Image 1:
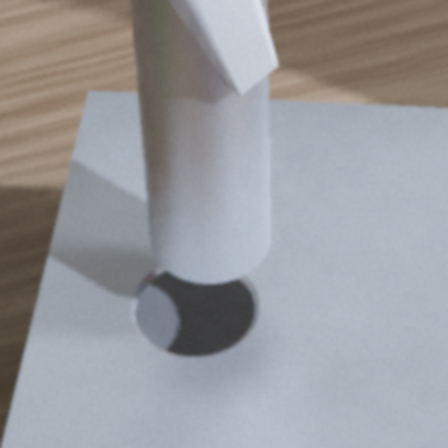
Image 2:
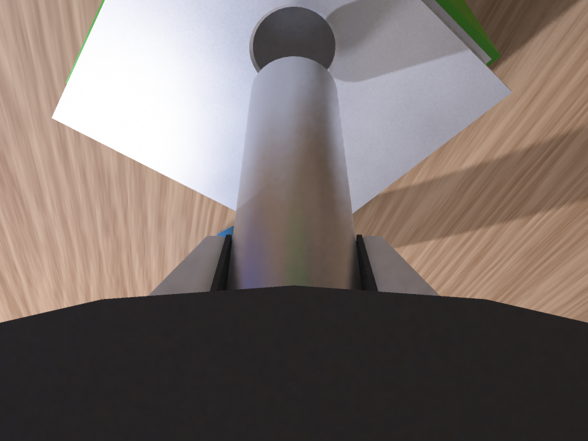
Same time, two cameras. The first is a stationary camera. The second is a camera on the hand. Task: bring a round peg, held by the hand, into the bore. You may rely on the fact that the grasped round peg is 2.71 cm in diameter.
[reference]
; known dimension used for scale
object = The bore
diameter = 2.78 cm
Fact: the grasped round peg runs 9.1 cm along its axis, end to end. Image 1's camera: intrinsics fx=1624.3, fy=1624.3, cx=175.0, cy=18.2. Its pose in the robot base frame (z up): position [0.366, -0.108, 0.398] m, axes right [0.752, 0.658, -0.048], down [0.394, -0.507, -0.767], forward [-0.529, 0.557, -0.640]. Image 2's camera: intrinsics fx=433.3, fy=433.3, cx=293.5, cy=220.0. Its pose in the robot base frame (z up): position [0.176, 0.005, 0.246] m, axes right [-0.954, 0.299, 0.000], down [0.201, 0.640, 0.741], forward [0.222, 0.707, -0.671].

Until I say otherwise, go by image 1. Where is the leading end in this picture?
(210, 237)

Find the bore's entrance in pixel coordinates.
(194, 306)

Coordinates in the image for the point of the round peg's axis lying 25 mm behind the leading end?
(206, 158)

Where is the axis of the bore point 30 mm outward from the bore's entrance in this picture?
(189, 216)

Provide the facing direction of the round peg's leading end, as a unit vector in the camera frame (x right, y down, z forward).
[0.05, 0.77, 0.64]

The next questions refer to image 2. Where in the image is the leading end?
(293, 97)

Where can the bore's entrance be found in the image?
(294, 50)

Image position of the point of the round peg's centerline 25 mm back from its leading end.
(293, 148)

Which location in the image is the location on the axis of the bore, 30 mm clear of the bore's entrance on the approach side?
(294, 100)

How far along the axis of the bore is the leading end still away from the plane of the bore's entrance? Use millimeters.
20.4 mm

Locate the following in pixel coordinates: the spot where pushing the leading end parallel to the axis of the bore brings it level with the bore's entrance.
(293, 64)

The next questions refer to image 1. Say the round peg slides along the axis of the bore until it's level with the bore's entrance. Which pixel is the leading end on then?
(213, 297)

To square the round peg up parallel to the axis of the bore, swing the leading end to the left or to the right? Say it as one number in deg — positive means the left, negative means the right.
0.0

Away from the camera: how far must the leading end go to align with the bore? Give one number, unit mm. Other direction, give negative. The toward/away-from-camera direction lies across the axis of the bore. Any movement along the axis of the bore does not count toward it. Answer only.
-2.4

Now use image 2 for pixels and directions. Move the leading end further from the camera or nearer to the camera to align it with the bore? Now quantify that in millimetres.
5.1 mm nearer

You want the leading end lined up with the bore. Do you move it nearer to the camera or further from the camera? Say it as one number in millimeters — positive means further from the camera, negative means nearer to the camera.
-5.1
